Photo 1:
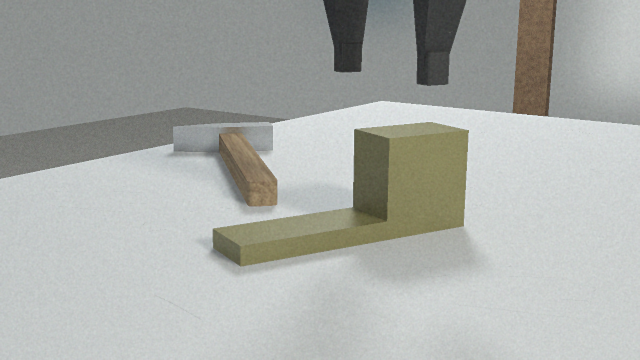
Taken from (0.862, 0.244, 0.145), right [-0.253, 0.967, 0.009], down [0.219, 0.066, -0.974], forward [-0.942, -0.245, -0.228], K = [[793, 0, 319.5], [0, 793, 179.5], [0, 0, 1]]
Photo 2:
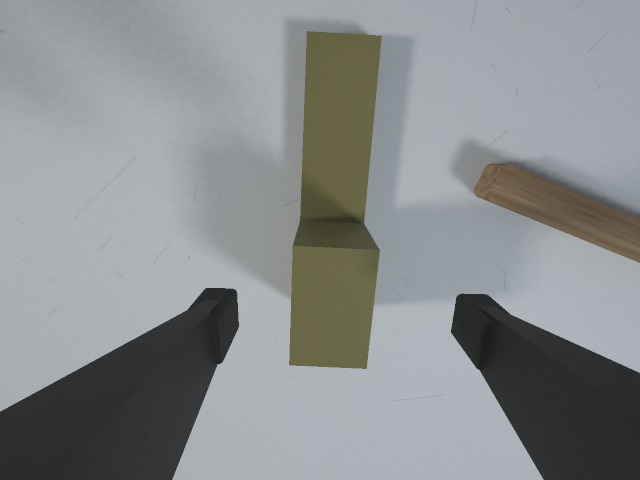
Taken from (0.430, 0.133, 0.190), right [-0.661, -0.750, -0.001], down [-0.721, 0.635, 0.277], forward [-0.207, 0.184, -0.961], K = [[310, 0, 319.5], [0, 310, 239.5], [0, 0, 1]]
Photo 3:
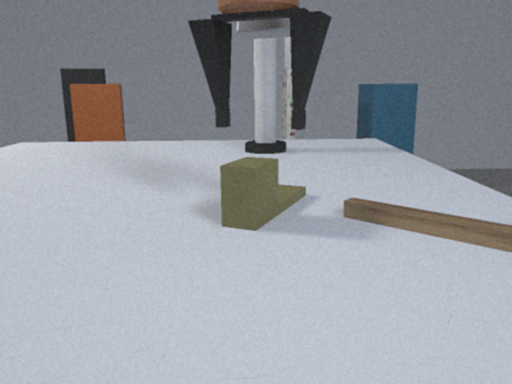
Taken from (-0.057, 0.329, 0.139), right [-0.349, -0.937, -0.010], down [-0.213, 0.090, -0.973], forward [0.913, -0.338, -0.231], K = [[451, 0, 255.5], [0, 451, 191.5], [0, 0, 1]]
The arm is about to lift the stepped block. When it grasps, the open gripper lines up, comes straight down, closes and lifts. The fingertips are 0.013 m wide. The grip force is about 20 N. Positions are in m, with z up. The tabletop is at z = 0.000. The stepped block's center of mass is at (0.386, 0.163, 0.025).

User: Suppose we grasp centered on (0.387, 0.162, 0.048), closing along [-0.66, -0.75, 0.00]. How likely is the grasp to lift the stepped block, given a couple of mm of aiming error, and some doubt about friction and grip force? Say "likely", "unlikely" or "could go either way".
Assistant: likely
